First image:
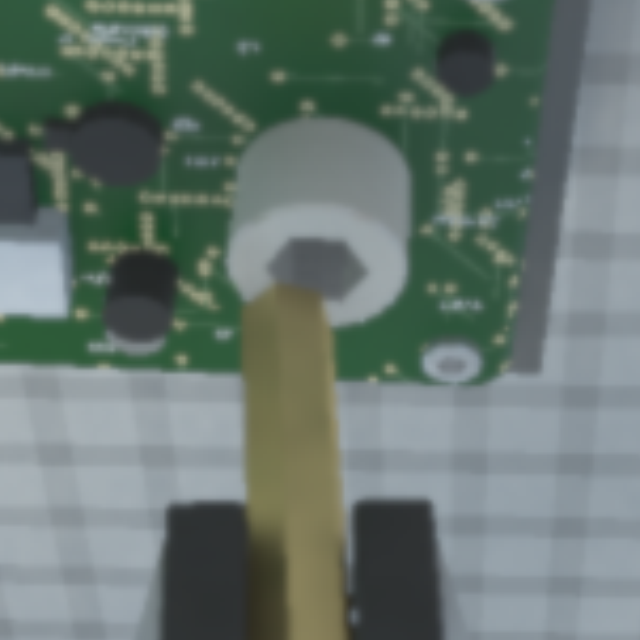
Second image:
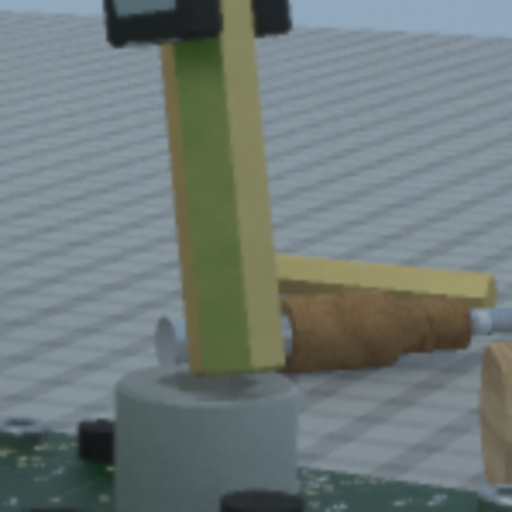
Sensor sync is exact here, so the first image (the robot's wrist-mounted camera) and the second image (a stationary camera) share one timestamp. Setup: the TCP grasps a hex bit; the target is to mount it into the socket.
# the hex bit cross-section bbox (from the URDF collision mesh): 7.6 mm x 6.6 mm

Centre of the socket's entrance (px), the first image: (316, 269)
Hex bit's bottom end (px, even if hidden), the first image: (286, 314)
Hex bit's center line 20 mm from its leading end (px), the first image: (294, 483)
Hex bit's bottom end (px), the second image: (237, 373)
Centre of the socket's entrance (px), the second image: (207, 381)
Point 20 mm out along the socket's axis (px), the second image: (209, 129)
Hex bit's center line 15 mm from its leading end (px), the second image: (219, 179)
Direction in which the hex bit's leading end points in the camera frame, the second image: [0.09, 0.99, -0.09]
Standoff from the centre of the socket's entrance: 1.5 mm
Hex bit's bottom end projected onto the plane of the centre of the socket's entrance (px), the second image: (237, 392)
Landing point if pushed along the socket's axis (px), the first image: (287, 300)
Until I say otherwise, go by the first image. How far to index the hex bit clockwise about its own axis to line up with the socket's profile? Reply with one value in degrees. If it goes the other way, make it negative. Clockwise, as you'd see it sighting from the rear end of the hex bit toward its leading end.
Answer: -17
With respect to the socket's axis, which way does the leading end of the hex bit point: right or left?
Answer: Left
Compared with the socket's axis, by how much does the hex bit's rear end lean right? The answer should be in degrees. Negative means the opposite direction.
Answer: 5
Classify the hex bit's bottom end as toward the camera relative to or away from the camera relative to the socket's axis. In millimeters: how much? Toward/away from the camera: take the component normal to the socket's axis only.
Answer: 3.9 mm away
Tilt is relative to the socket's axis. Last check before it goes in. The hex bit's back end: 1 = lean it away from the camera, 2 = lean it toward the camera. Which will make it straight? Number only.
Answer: 1
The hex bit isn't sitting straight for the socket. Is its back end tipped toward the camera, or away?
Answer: Toward
